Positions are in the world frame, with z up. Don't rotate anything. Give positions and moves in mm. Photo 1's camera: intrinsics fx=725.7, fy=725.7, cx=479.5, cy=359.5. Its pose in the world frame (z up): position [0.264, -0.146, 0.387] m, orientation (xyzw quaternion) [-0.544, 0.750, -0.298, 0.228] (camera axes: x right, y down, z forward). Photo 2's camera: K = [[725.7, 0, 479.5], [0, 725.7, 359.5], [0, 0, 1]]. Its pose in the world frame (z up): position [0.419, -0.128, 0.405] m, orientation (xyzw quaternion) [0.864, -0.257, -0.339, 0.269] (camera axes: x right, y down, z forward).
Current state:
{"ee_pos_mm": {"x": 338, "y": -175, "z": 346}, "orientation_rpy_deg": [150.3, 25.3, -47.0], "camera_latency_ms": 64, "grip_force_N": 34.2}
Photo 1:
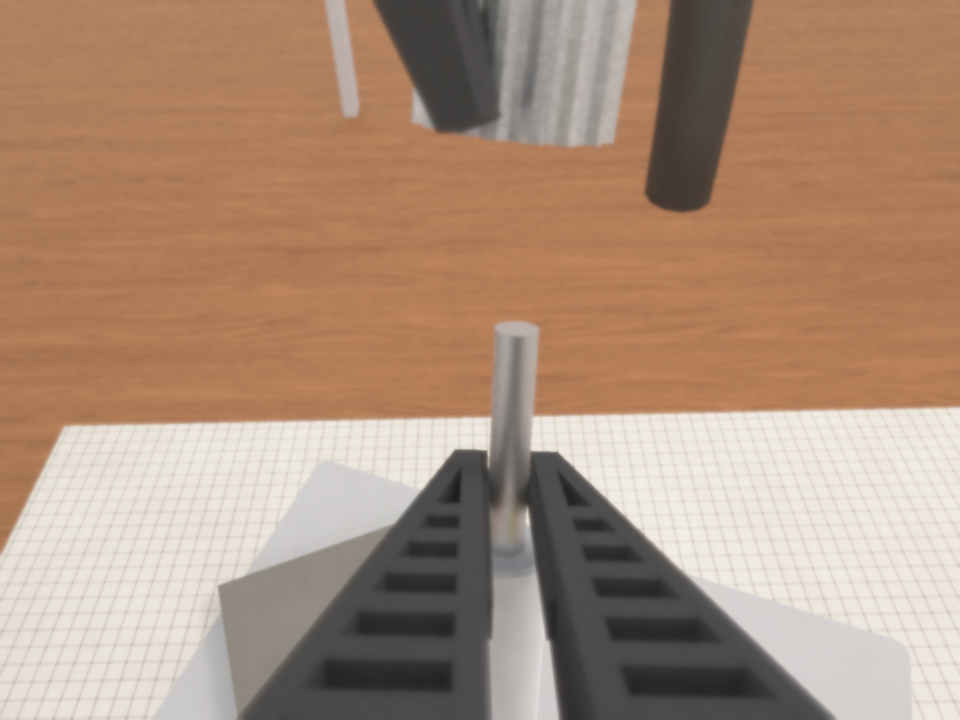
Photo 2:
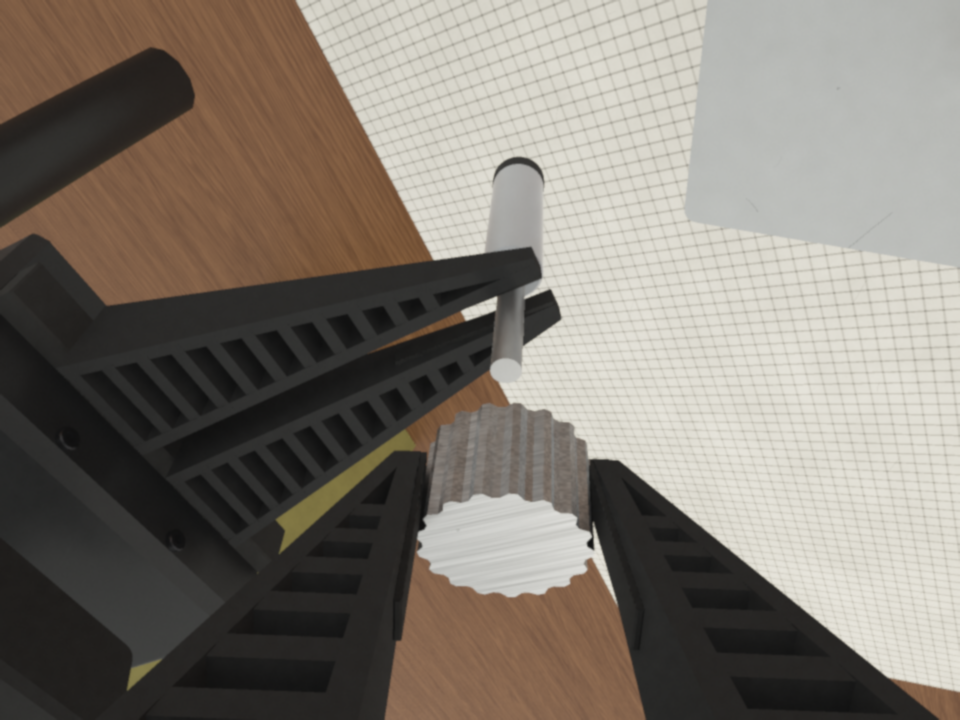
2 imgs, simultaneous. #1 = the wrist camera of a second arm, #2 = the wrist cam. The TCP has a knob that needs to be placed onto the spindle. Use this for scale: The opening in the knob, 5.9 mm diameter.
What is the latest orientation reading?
[150.3, 25.3, -47.0]
